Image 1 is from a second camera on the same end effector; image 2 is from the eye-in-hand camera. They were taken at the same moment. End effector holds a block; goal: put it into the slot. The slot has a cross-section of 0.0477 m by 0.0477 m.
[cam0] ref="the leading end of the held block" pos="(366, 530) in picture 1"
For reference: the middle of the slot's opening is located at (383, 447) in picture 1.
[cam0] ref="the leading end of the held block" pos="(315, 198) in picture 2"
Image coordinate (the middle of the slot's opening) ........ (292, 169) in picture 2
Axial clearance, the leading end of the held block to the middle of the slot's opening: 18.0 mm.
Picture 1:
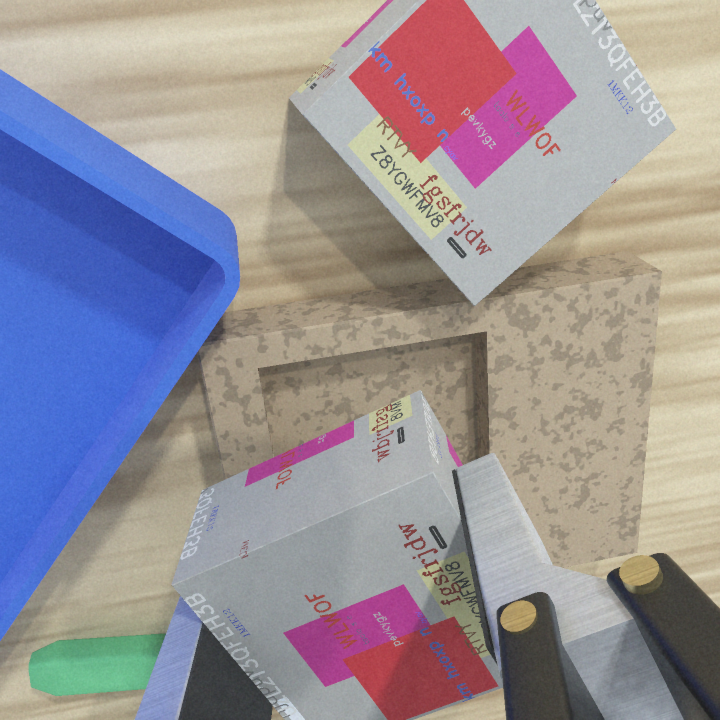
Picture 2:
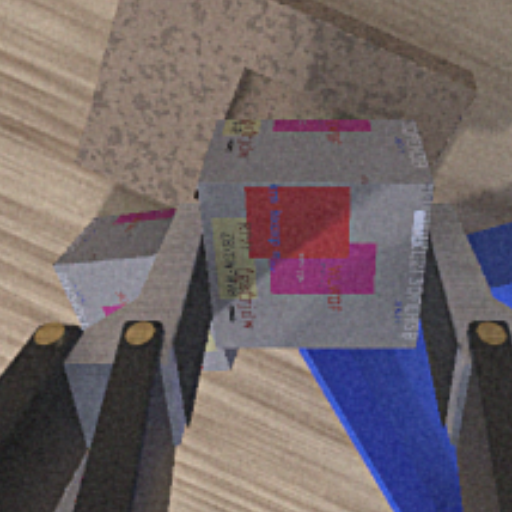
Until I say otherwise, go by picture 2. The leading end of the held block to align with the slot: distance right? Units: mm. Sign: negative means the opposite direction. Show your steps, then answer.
Leading end at (315, 198), slot at (292, 169)
Gap along the axis ≈ 18.0 mm
Pushed straight in, it lands at (325, 163)
Its miss has a component of 29.6 px right
Scale that way ≈ 3.47 px/mm
Offset = 29.6 / 3.47 = 8.5 mm
Answer: -8.5
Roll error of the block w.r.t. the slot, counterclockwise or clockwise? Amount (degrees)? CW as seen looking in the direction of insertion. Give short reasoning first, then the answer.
Across its leading end, its midline runs from (224, 198) to (407, 198)
Matched to the slot, that would run from (229, 169) to (397, 226)
So it's rolled about 23° counterclockwise
Answer: Counterclockwise, 23°
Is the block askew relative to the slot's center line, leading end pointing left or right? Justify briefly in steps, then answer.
Leading end at (315, 198)
20 mm back along its center line: (315, 253)
If it were straight, that would be at (301, 248)
The difference has a component of 15.1 px right
At about 4.46 px/mm, that's 15.1 / 4.46 = 3.4 mm
Its back end leans asin(3.4 / 20) = 10° that way, so its leading end points left
Answer: Left
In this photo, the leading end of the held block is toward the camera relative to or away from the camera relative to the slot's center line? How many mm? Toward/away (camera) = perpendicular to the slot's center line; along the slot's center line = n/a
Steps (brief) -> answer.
Picture 2: leading end at (315, 198), slot at (292, 169)
Picture 1: leading end at (366, 530), slot at (383, 447)
Let g be the gap along the axis, d the offset away from picture 2's camera, and s the offset to the right in picture 2
s ≈ 8.5 mm
In picture 2 it looks 4.7 mm out along the axis: 0.54 g + 0.84 d - 0.04 s = 4.7
In picture 1 it looks 13.9 mm out along the axis: 0.56 g - 0.83 d - 0.09 s = 13.9
Solving: g = 18.0 mm, d = -5.5 mm
Answer: Toward, 5.5 mm
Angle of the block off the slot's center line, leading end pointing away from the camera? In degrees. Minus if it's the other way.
-1
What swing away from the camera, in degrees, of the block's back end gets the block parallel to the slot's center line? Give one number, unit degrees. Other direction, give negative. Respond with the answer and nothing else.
-1
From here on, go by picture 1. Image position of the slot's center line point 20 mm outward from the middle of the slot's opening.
(404, 502)
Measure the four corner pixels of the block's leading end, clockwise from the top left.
(201, 489), (420, 389), (521, 567), (320, 646)
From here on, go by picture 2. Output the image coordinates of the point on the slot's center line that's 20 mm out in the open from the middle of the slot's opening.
(277, 209)
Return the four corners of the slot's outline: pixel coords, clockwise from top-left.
(244, 66), (403, 138), (334, 261), (193, 197)
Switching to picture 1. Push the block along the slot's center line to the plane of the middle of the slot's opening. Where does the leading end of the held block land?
(351, 479)
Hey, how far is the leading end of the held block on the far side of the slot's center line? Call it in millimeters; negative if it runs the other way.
5.1
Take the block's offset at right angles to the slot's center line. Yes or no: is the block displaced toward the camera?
No
